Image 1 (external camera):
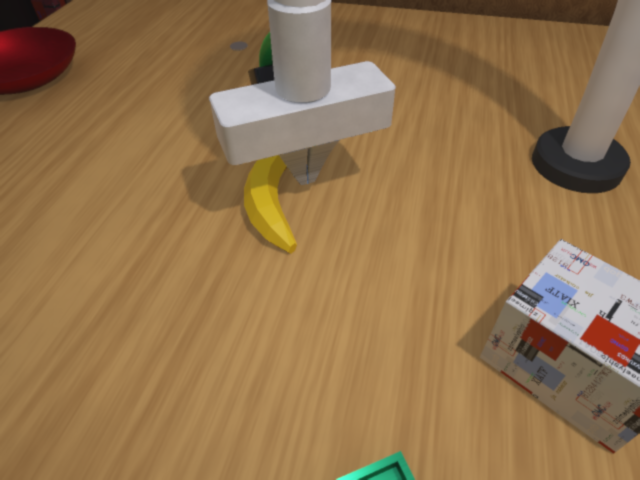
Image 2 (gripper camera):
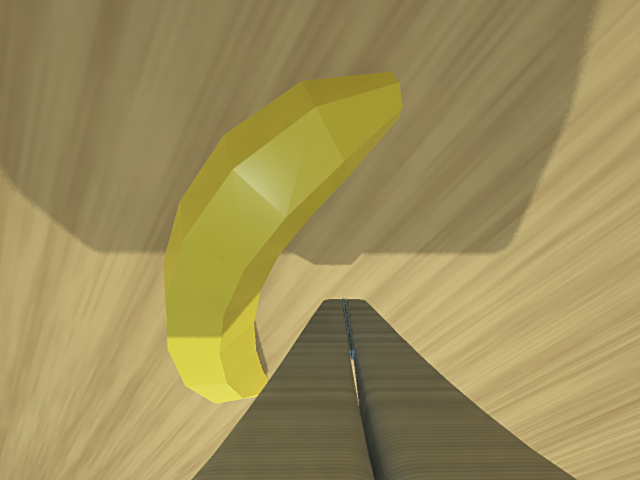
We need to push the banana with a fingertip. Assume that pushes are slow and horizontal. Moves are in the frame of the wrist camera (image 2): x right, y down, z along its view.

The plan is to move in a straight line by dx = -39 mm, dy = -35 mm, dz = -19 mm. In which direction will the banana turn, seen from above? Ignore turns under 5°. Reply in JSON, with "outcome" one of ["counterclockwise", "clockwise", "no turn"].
{"outcome": "counterclockwise"}

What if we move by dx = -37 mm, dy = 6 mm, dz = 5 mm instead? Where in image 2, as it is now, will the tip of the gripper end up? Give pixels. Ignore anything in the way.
(245, 315)

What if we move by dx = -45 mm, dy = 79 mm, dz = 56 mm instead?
(258, 412)
